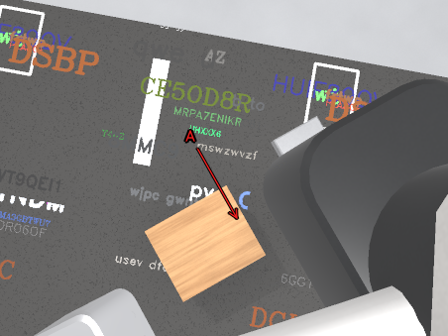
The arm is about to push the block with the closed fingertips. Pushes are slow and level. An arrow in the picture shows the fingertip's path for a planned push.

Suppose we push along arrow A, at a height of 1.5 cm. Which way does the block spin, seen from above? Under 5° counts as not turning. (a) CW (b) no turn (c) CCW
a
